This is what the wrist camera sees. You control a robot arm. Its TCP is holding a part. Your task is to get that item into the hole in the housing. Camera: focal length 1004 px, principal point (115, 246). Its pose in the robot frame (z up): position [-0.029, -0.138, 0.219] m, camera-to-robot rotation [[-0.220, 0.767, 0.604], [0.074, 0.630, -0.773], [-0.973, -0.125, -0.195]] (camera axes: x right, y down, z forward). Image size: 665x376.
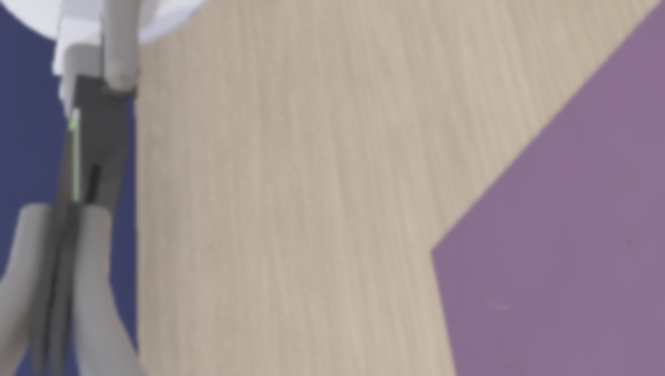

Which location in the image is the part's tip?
(76, 156)

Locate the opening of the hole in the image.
(90, 206)

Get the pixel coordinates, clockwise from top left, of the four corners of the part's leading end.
(73, 108), (79, 109), (78, 201), (73, 201)

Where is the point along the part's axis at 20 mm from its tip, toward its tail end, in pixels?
(67, 202)

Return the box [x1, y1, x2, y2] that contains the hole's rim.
[77, 165, 103, 244]

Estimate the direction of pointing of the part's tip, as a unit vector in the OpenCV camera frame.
[0.02, -0.41, 0.91]

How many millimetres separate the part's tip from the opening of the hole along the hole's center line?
2 mm

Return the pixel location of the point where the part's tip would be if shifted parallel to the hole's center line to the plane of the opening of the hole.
(76, 149)

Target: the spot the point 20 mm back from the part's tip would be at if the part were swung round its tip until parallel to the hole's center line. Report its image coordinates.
(73, 231)

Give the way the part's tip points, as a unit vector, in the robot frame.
[0.23, -0.96, -0.15]

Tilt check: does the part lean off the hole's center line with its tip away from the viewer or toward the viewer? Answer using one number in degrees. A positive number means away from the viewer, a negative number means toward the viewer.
13.8

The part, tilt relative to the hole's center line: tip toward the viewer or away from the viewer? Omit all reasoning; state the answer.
Away

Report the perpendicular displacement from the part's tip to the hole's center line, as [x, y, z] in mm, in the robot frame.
[10.8, 0.3, -4.5]

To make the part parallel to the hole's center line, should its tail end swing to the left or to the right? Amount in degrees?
2.5° right

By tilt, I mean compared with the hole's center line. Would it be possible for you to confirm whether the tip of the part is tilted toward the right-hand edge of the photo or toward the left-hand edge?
It is tilted toward the right-hand edge.

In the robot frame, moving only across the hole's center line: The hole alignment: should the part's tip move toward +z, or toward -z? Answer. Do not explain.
-z

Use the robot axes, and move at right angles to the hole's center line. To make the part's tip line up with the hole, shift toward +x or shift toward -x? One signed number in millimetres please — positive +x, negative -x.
11

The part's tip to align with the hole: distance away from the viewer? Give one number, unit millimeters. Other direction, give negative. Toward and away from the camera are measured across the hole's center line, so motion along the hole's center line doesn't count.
11

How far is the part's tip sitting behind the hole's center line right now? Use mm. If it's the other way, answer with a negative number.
-11

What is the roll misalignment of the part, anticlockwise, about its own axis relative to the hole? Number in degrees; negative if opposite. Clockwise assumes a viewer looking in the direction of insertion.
8.7

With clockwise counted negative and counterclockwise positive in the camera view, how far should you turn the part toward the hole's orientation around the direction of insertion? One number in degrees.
-8.7°
